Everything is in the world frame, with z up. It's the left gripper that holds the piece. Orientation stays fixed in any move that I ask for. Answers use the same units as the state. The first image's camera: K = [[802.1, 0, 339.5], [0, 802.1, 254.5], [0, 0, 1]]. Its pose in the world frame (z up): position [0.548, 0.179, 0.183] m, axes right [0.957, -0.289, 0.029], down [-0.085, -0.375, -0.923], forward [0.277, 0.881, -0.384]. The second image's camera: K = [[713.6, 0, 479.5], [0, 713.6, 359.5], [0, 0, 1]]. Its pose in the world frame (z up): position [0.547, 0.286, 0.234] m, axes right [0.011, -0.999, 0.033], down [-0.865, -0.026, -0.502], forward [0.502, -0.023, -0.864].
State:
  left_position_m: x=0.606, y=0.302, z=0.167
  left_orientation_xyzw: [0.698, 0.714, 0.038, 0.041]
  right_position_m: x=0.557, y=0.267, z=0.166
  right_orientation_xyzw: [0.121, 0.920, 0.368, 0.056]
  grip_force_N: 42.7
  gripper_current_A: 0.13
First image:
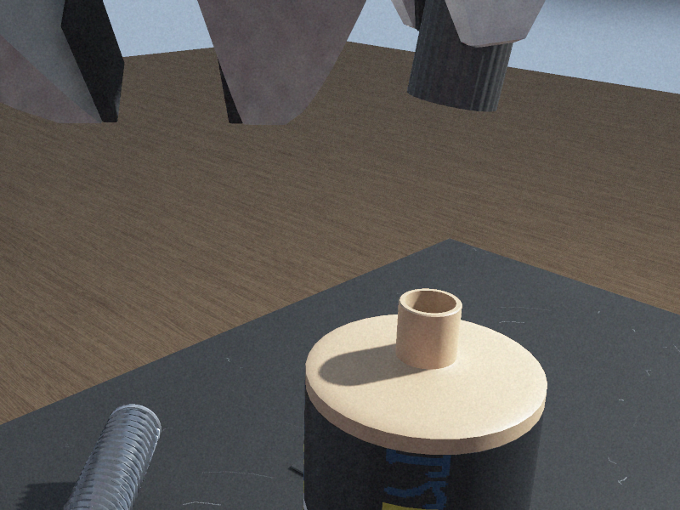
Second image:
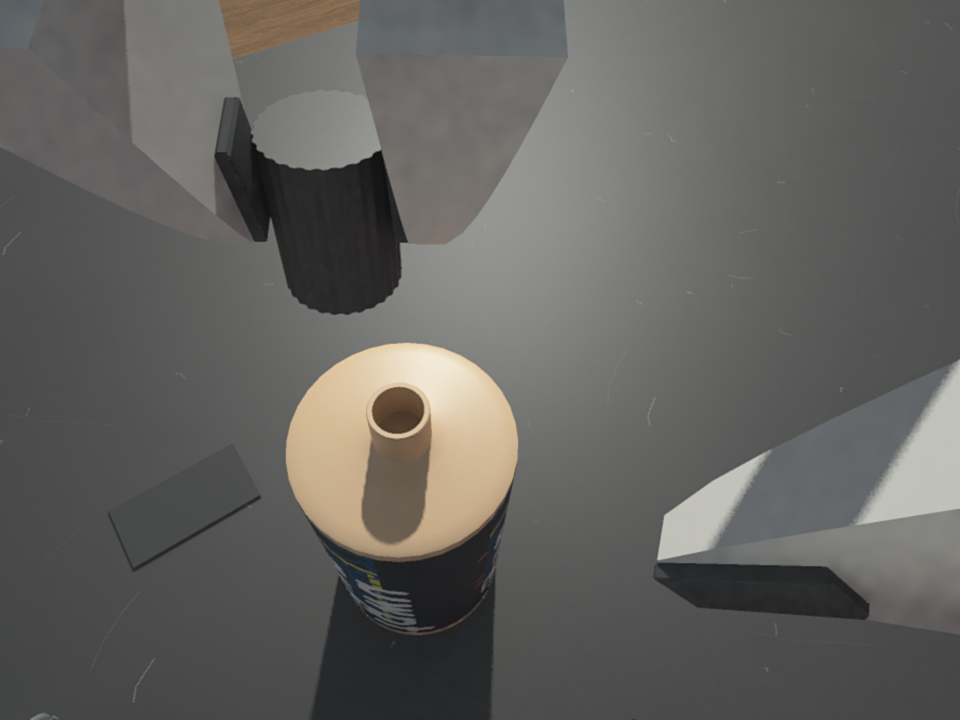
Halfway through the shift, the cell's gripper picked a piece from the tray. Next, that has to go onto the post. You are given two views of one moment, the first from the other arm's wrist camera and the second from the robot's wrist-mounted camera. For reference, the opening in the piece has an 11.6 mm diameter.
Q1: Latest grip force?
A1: 42.7 N
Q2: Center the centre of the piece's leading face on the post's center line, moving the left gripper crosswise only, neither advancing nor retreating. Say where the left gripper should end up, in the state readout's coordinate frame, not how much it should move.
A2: x=0.603, y=0.297, z=0.167
